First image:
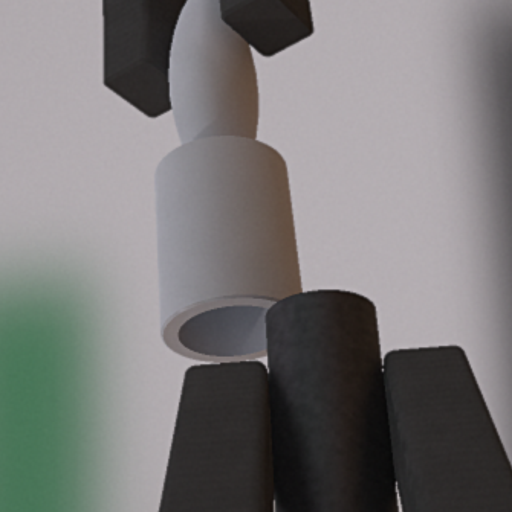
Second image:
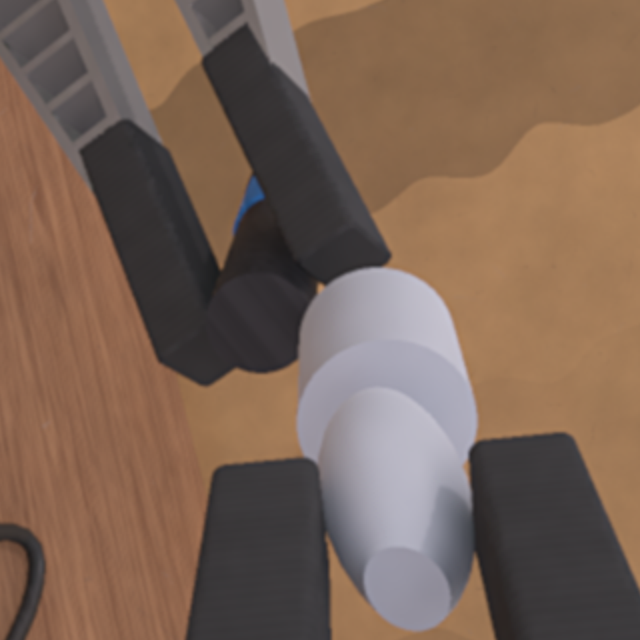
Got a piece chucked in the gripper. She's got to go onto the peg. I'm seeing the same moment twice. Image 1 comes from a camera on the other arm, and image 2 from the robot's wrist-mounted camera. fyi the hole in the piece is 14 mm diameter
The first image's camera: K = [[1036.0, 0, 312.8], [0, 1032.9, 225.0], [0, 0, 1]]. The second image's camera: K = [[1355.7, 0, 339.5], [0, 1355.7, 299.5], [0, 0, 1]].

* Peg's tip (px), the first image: (320, 315)
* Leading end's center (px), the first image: (234, 332)
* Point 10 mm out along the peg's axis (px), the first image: (314, 241)
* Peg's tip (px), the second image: (259, 324)
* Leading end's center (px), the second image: (376, 340)
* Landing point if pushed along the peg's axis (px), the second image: (376, 331)
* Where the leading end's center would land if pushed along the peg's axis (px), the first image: (234, 354)

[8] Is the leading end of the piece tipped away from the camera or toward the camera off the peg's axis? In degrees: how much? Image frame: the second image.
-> Away, 1°

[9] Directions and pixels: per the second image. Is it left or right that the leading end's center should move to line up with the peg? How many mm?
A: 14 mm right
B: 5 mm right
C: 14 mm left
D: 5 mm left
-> C

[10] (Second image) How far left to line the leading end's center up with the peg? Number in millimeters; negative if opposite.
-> +14
